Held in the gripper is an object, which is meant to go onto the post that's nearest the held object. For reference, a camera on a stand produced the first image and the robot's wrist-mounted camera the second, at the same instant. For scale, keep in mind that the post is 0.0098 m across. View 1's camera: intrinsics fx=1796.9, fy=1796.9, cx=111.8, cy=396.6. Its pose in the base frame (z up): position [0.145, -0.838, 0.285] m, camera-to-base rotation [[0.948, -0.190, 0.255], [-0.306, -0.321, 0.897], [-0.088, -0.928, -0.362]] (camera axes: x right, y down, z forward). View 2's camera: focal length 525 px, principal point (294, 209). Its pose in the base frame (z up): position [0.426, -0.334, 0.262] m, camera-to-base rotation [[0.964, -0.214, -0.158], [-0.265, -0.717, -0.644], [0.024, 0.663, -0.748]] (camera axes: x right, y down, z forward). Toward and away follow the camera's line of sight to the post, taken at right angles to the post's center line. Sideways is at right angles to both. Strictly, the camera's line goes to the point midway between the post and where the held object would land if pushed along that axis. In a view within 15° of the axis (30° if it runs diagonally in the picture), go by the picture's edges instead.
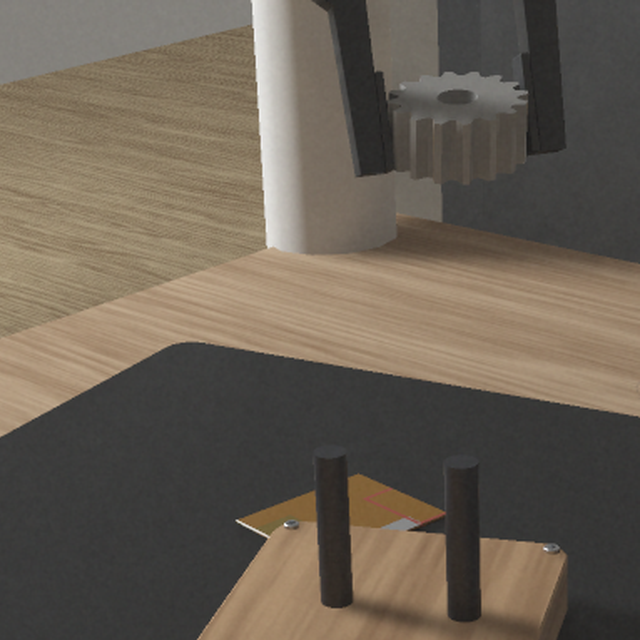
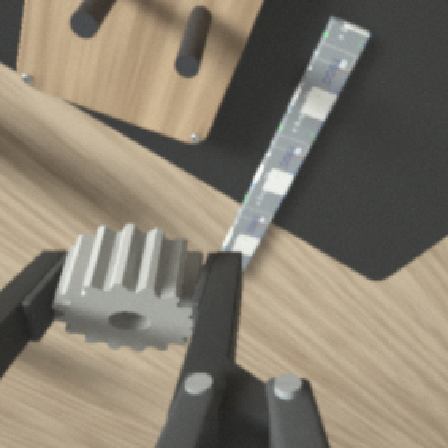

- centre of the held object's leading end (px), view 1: (456, 155)
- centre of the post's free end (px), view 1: (461, 461)
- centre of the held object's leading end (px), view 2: (140, 265)
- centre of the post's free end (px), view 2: (187, 66)
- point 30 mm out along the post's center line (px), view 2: (175, 107)
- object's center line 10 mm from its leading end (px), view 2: (133, 298)
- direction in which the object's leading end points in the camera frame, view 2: [-0.02, -0.78, 0.63]
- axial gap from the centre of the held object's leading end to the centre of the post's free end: 92 mm
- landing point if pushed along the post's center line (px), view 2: (185, 92)
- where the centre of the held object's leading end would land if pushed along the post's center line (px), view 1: (462, 477)

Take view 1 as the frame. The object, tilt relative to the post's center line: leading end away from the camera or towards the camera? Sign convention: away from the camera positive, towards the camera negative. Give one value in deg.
+10

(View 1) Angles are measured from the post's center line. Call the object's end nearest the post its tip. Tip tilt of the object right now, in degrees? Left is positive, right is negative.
+2°

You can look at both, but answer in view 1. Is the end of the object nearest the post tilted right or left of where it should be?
left

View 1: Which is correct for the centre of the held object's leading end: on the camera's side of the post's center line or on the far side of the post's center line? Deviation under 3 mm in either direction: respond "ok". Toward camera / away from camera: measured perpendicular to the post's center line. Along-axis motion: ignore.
camera's side

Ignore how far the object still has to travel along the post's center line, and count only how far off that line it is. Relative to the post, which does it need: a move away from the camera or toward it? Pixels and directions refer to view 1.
away
